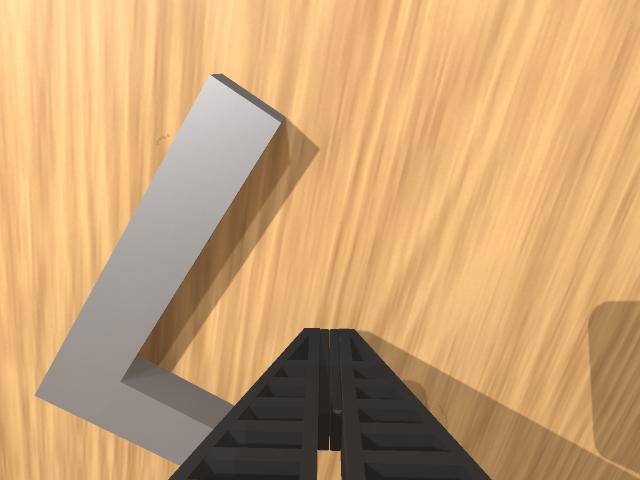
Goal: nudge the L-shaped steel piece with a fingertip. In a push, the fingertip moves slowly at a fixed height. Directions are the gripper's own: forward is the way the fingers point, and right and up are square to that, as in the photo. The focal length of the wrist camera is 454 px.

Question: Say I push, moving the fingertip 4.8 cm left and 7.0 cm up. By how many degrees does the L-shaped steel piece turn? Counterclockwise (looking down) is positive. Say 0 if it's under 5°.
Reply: 31
